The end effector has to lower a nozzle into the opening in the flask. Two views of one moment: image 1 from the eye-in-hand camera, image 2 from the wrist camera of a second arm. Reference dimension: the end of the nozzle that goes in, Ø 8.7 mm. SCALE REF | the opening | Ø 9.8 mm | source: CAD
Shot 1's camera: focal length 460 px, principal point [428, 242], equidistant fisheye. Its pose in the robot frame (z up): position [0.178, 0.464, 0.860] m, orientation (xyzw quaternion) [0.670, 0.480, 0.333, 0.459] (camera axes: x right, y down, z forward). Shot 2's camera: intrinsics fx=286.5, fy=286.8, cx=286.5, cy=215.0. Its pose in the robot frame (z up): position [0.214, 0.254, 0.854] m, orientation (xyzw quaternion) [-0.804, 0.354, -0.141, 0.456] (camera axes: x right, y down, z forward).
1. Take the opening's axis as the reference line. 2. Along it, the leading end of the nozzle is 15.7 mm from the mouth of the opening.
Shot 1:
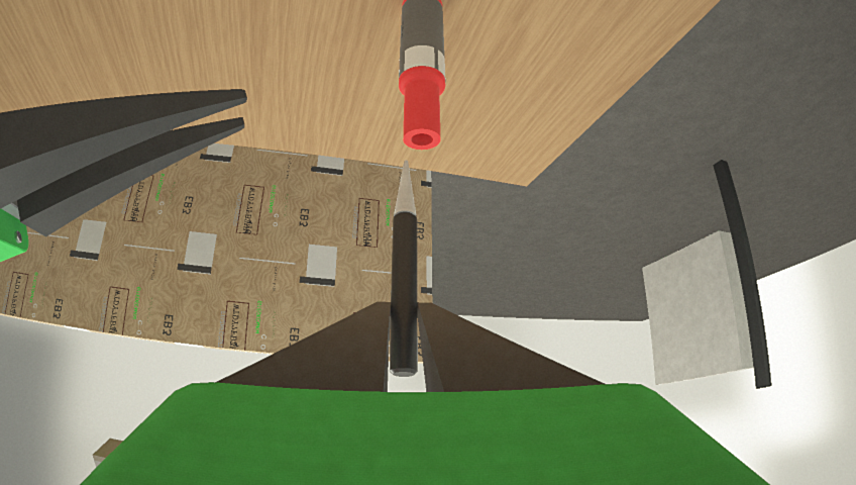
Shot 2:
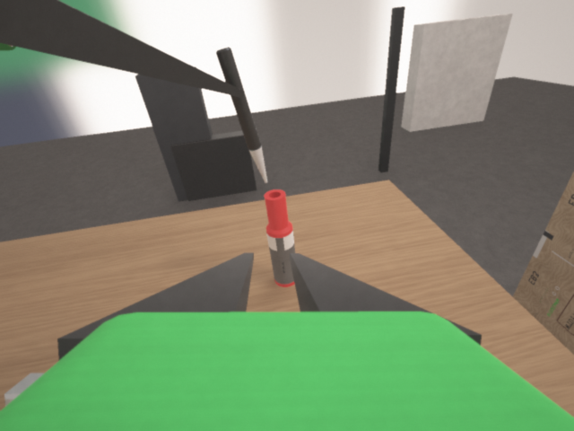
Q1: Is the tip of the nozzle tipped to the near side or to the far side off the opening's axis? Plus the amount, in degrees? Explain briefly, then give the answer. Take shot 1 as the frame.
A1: If it were straight, the nozzle would be seen about 59° from end-on
It's seen about 50° from end-on
Its tail end leans 59 - 50 = 9° to the near side, so its tip points to the far side
Answer: far side, 9 deg
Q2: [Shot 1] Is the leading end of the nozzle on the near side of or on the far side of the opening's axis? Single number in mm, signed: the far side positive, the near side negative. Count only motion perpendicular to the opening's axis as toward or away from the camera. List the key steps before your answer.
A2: Shot 1: tip at [406, 161], opening at [421, 139]
Shot 2: tip at [266, 182], opening at [274, 194]
Let g be the gap along the axis, d the offset away from shot 1's camera, and s the offset to the right in shot 1
s ≈ -6.6 mm
In shot 1 it looks 8.9 mm out along the axis: 0.83 g + 0.56 d + 0.01 s = 8.9
In shot 2 it looks -4.9 mm across the axis (right is positive): 0.95 d - 0.32 s = -4.9
Solving: g = 15.8 mm, d = -7.4 mm
Answer: -7.4
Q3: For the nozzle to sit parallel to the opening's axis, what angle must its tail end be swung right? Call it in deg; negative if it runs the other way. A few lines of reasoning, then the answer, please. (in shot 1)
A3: Tip at [406, 161]
50 mm back along its center line: [404, 271]
If it were straight, that would be at [404, 279]
The difference has a component of 0.5 px right
At about 2.78 px/mm, that's 0.5 / 2.78 = 0.2 mm
Its tail end leans asin(0.2 / 50) = 0° that way
Answer: 0
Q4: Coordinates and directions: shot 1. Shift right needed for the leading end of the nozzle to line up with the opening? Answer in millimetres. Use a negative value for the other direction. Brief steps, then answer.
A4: Tip at [406, 161], opening at [421, 139]
Gap along the axis ≈ 15.7 mm
Pushed straight in, it lands at [406, 130]
Its miss has a component of 15.3 px left
Scale that way ≈ 2.31 px/mm
Offset = 15.3 / 2.31 = 6.6 mm
Answer: 6.6
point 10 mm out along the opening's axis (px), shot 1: [421, 159]
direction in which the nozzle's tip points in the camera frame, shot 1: [-0.01, -0.87, 0.50]
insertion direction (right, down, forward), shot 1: [0.00, -0.93, 0.36]
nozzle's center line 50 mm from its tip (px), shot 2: [244, 114]
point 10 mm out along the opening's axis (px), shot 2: [273, 183]
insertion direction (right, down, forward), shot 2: [0.10, 0.83, 0.54]
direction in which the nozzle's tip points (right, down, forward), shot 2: [0.23, 0.78, 0.58]
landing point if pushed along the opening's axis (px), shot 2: [269, 201]
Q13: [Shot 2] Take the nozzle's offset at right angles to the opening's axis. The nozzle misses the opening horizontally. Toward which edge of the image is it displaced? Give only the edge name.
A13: left
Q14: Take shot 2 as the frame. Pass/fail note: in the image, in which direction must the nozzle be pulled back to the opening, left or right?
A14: Right
